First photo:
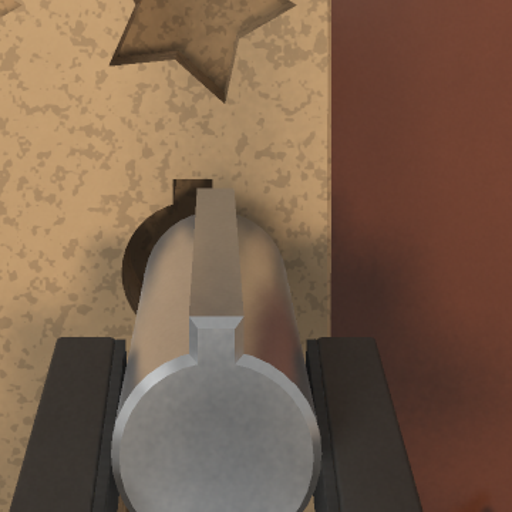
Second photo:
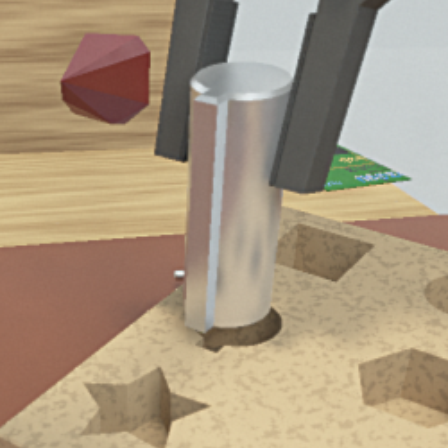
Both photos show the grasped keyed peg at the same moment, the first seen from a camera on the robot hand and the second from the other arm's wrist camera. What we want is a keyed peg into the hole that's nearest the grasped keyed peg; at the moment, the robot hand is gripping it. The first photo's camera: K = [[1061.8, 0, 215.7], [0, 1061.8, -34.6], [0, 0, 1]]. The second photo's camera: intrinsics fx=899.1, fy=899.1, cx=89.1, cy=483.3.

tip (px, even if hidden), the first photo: x=215, y=279
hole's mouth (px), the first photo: x=192, y=272
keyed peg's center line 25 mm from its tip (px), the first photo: x=215, y=327
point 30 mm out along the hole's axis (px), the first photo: x=189, y=325
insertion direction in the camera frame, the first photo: [0.00, -0.02, 1.00]
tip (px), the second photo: x=226, y=306
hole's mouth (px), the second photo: x=237, y=321
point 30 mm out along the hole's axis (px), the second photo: x=243, y=235
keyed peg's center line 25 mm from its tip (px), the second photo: x=231, y=234
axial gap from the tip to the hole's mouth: 3.6 mm
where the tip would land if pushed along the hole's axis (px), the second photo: x=225, y=316
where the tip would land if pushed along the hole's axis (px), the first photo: x=215, y=274
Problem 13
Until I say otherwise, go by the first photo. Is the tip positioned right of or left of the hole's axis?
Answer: right
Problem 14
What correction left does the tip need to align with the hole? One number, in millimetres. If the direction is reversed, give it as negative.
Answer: +4.6
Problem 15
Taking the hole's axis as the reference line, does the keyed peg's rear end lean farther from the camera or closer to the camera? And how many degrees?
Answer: 1° farther
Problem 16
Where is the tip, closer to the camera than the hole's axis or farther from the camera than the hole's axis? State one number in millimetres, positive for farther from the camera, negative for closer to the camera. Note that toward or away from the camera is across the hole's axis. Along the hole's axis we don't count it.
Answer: +0.1
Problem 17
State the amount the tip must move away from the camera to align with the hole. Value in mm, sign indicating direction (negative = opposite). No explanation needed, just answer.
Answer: -0.1
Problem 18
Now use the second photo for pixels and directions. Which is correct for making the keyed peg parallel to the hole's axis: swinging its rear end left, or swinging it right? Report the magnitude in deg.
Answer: 0°
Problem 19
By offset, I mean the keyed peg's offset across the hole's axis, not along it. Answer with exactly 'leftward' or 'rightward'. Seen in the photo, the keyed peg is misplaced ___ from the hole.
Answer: leftward
